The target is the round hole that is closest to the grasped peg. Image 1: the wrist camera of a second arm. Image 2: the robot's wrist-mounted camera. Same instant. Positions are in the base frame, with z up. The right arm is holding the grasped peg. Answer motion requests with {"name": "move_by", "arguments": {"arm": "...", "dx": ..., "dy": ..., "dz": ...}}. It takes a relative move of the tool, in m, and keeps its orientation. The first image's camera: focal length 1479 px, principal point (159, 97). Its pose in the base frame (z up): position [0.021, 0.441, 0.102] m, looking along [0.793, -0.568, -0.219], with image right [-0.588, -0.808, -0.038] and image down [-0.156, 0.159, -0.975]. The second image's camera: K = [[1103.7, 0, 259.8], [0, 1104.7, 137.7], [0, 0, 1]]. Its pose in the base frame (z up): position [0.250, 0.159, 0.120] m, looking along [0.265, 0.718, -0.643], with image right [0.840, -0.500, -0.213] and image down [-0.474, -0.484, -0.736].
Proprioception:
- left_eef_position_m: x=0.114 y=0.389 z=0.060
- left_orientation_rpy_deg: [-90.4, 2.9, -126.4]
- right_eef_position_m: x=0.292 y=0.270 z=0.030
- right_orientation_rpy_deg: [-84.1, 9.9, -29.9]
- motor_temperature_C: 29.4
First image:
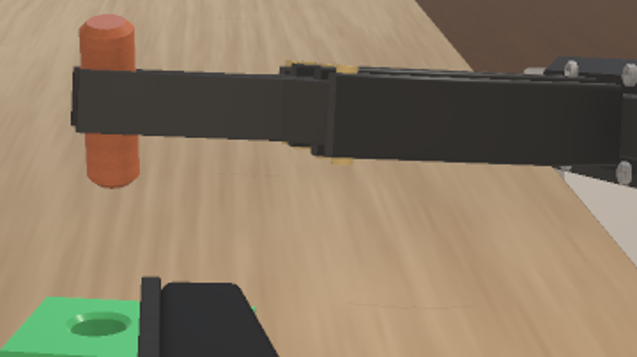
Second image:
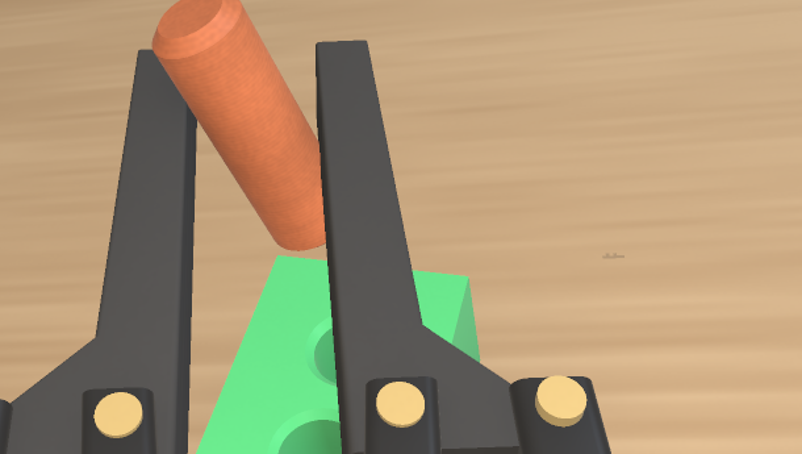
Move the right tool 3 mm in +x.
{"name": "move_by", "arguments": {"arm": "right", "dx": 0.003, "dy": 0.000, "dz": 0.000}}
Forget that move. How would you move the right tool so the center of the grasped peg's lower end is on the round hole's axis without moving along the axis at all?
{"name": "move_by", "arguments": {"arm": "right", "dx": 0.003, "dy": 0.004, "dz": 0.000}}
